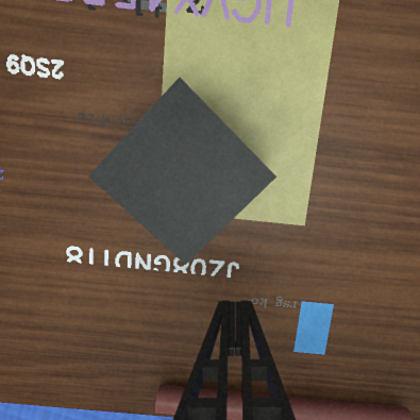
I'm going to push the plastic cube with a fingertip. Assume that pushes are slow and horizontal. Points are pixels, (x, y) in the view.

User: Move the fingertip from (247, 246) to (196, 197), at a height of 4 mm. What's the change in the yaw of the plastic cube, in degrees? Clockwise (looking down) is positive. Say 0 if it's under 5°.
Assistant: 19
